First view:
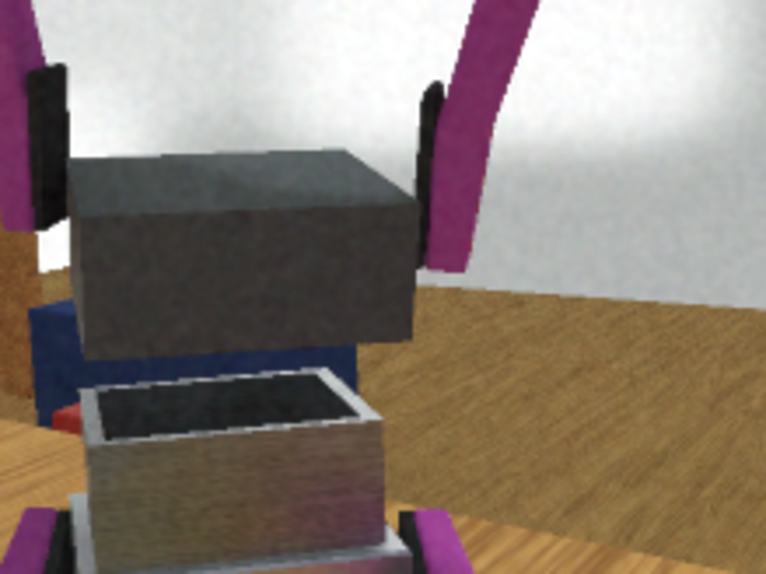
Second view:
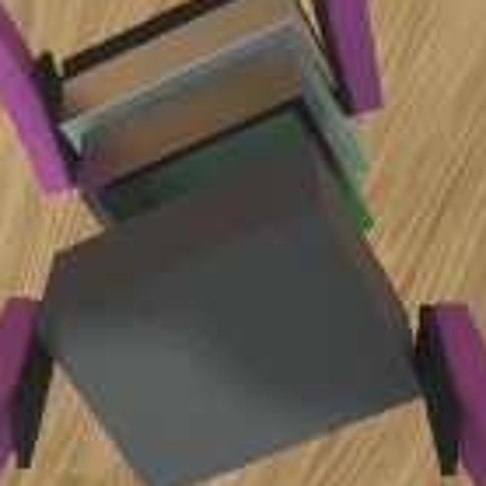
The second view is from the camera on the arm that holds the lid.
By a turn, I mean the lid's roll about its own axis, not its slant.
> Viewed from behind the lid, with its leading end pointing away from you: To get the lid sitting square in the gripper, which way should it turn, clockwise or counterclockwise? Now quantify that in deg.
clockwise, 27°
